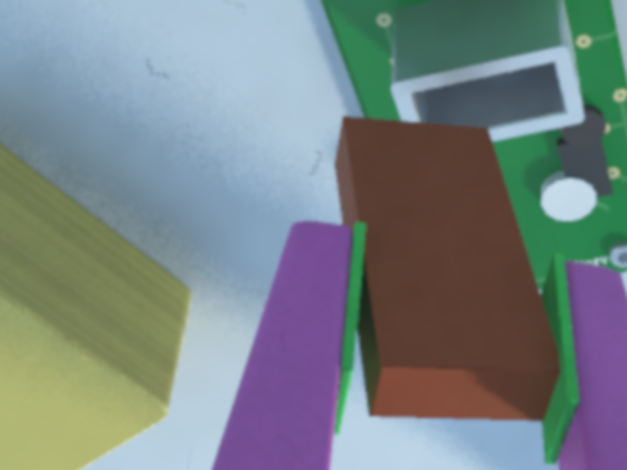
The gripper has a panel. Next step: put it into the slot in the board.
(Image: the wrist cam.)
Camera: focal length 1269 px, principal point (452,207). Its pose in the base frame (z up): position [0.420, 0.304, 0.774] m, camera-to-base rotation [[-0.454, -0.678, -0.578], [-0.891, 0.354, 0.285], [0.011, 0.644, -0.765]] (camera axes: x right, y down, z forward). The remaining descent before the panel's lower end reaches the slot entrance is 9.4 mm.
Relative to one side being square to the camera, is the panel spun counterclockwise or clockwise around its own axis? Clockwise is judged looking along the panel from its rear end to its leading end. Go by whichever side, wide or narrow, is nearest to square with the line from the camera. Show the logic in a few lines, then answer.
Across its leading end, its midline runs from (338,139) to (481,150)
Square to the camera, that would run from (339,161) to (482,129)
So it's rolled about 20° clockwise
Final answer: Clockwise

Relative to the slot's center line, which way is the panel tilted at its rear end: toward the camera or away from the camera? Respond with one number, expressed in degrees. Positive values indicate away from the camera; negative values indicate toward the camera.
-2

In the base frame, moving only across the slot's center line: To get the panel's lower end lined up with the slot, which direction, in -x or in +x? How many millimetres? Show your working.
Move right ≈ 9.2 mm, along [-0.44, -0.90, 0.00]
Move away from the camera ≈ 1.0 mm, along [-0.90, 0.44, 0.00]
x: 9.2 × -0.44 + 1.0 × -0.9 = -4.9 mm
Final answer: 4.9 mm -x

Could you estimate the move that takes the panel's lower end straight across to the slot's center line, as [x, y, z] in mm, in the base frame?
[-5.0, -7.8, 0.0]

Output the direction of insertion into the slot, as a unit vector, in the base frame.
[0.00, 0.00, -1.00]

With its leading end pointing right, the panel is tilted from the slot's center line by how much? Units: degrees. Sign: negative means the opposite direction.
-8

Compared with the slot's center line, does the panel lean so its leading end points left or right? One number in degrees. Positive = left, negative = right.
+8

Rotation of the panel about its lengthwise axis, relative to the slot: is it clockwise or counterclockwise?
Clockwise

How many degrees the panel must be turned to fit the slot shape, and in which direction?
26° counterclockwise

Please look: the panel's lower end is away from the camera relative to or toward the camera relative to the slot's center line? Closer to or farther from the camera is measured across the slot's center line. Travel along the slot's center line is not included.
Toward

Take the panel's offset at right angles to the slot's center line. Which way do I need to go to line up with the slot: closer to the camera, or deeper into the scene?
Deeper into the scene.

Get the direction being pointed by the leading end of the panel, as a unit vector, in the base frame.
[0.03, 0.15, -0.99]
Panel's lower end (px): (411,145)
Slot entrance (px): (488,103)
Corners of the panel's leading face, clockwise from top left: (342,114), (487,126), (476,173), (334,163)
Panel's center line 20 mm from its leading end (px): (435,255)
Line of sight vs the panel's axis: 35°
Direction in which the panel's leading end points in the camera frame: [-0.15, -0.60, 0.78]
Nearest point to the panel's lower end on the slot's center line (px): (491,151)
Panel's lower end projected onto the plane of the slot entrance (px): (412,97)
